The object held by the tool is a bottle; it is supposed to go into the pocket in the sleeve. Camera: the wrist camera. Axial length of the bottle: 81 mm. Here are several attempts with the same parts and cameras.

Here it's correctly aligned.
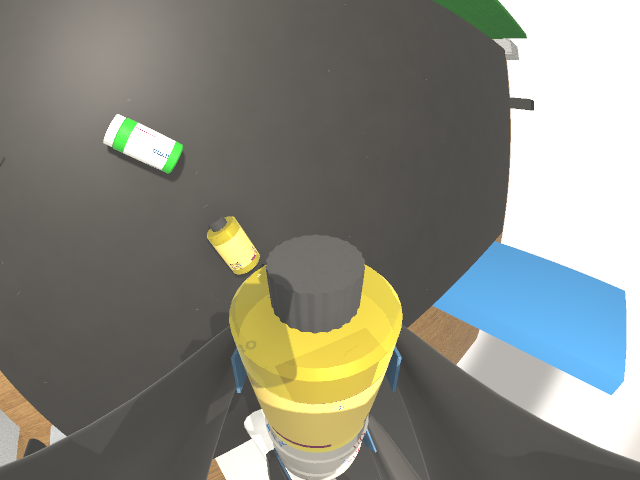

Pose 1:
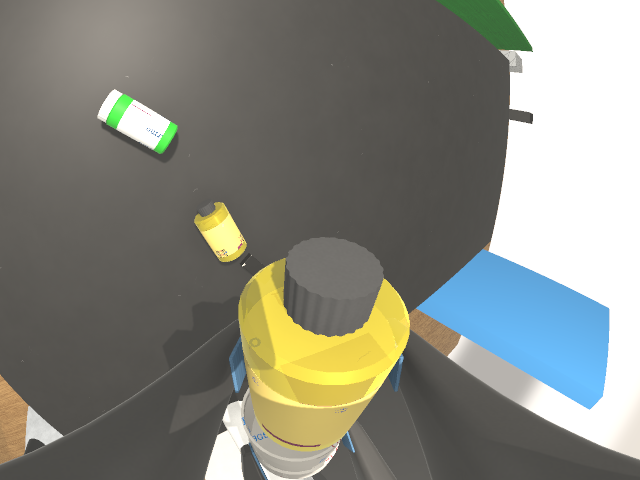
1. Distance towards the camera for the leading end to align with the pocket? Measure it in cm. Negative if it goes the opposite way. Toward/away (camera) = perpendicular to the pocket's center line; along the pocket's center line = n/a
0.14
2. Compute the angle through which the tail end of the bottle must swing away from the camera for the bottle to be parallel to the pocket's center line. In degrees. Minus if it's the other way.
0
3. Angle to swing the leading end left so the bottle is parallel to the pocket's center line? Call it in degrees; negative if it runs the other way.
-2
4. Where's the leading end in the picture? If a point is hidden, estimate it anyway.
(304, 405)
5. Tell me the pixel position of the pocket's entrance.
(295, 410)
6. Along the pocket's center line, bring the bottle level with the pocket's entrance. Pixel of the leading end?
(304, 408)
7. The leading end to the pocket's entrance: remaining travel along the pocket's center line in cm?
0.38 cm

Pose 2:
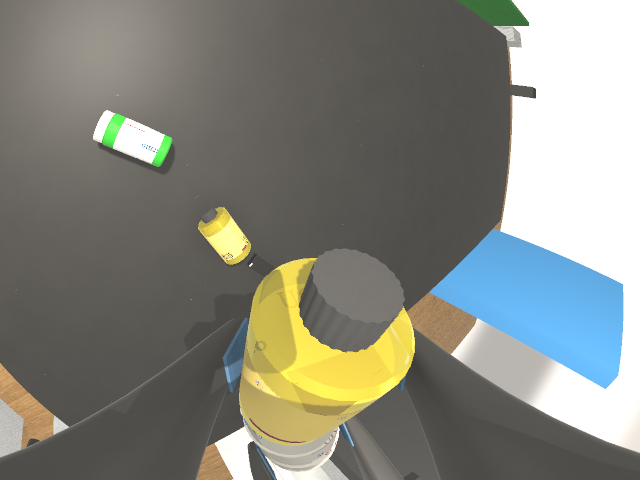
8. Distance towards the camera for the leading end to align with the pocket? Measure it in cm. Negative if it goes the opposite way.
0.05
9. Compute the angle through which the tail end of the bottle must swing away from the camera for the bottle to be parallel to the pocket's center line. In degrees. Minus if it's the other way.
6
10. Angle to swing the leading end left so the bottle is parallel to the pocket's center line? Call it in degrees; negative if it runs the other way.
-15
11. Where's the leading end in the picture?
(288, 399)
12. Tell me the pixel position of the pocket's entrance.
(291, 410)
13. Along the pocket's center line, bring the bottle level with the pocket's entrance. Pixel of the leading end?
(291, 409)
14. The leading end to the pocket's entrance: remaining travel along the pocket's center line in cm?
1.52 cm
